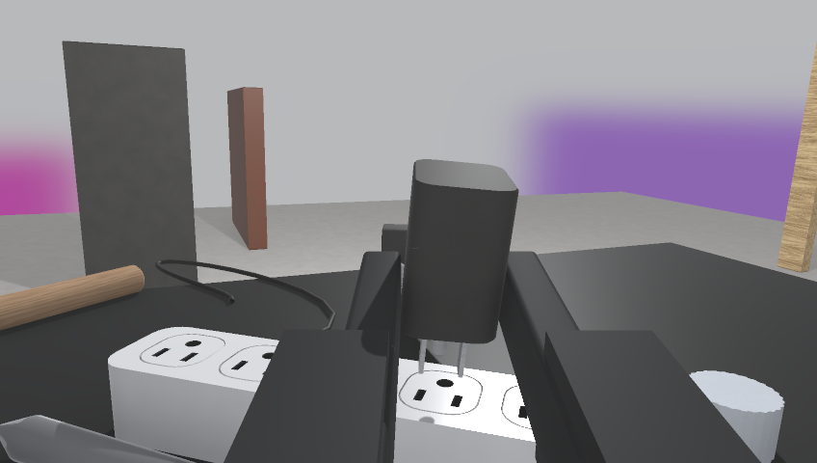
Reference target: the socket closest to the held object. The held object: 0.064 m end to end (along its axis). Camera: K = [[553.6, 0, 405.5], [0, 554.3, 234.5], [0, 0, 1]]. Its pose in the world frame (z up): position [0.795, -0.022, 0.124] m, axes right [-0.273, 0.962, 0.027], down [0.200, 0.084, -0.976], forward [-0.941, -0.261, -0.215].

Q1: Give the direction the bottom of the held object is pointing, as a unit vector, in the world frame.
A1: [-0.09, -0.09, -0.99]
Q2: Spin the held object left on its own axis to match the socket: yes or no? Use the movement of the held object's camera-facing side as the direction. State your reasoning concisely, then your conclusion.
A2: Across its bottom, its midline runs from [418, 360] to [460, 364]
Matched to the socket, that would run from [419, 357] to [460, 367]
So it's rolled about 15° right
Answer: yes
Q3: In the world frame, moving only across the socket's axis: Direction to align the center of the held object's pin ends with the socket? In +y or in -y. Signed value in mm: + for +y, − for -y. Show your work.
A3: Move right ≈ 1.0 mm, along [-0.19, 0.98, 0.00]
Move away from the camera ≈ 4.0 mm, along [-0.98, -0.19, 0.00]
y: 1.0 × 0.98 + 4.0 × -0.19 = 0.2 mm
Answer: 0.2
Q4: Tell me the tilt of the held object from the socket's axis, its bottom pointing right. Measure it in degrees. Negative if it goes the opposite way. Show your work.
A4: Bottom at [439, 362]
50 mm back along its center line: [457, 219]
If it were straight, that would be at [445, 214]
The difference has a component of 11.4 px right
At about 3.25 px/mm, that's 11.4 / 3.25 = 3.5 mm
Its tail end leans asin(3.5 / 50) = 4° that way, so its bottom points left
Answer: -4
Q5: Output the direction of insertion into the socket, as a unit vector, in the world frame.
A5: [0.00, 0.00, -1.00]
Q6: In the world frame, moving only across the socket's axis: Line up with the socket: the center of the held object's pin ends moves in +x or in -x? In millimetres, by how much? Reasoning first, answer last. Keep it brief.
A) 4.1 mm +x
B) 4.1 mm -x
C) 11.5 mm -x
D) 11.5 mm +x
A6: Move right ≈ 1.0 mm, along [-0.19, 0.98, 0.00]
Move away from the camera ≈ 4.0 mm, along [-0.98, -0.19, 0.00]
x: 1.0 × -0.19 + 4.0 × -0.98 = -4.1 mm
Answer: B
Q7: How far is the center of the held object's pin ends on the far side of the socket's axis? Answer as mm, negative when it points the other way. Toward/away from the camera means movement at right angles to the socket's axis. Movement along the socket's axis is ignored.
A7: -4.0
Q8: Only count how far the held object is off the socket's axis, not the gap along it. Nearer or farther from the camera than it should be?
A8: nearer
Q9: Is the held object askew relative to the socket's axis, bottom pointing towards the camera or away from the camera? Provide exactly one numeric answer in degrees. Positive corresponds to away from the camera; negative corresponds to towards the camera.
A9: 6
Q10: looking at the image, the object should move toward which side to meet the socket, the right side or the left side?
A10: the right side
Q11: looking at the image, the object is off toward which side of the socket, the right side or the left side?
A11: the left side
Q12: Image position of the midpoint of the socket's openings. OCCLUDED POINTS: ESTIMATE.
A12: [441, 390]
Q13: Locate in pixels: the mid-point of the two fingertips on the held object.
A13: [448, 281]
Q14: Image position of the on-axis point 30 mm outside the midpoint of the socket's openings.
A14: [445, 308]
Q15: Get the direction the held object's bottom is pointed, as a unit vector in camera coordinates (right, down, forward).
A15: [-0.09, 0.94, 0.32]
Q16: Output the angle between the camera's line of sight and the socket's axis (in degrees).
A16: 62 deg
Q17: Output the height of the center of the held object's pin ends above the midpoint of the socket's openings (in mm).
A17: 12.4 mm
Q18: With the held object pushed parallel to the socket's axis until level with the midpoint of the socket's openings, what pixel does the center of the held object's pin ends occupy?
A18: [438, 396]
